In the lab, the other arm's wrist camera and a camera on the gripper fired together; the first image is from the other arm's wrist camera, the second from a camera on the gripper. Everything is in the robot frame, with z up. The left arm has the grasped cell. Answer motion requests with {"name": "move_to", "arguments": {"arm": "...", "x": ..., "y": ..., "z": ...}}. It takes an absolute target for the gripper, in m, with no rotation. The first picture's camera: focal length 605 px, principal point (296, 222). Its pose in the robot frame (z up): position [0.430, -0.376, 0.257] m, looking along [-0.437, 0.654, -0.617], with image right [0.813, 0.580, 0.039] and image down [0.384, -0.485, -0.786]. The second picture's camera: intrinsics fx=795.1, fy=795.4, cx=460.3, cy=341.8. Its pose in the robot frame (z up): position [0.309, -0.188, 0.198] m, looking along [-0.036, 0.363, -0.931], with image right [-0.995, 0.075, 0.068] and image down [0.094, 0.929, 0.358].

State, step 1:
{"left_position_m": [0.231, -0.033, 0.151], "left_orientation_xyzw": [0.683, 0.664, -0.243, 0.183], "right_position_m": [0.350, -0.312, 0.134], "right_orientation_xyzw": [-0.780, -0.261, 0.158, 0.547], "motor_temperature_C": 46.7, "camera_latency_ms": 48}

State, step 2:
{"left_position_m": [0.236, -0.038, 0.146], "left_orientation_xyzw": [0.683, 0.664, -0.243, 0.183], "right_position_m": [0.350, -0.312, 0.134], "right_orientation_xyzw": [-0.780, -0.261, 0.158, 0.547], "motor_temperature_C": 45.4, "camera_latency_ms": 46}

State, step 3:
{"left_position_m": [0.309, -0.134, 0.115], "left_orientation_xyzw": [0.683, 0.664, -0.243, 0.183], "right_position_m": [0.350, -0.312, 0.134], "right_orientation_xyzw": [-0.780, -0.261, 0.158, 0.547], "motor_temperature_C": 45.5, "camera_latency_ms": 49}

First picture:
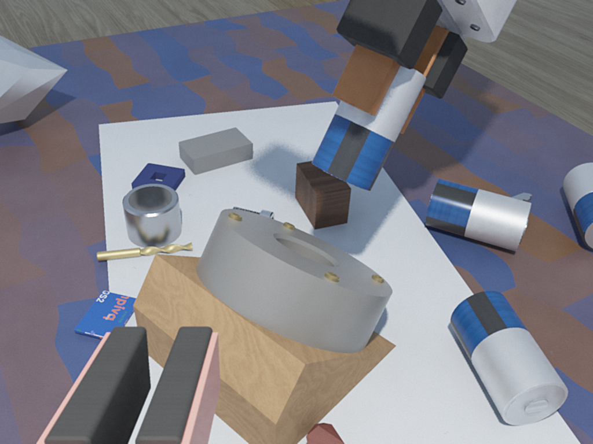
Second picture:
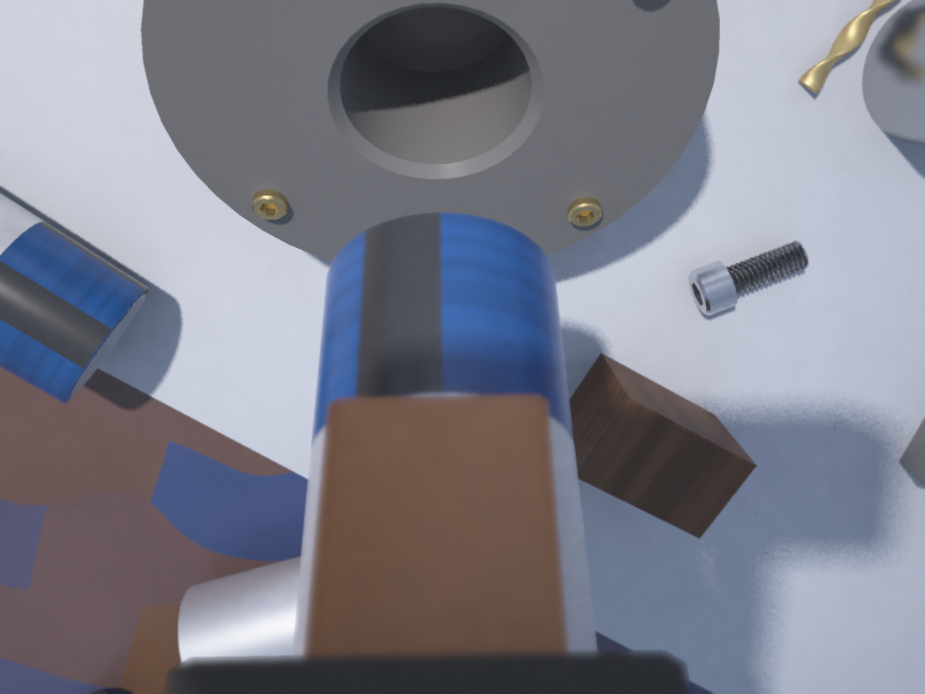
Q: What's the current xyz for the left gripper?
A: [0.309, -0.134, 0.115]
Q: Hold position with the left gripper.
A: {"name": "move_to", "arguments": {"arm": "left", "x": 0.309, "y": -0.134, "z": 0.115}}
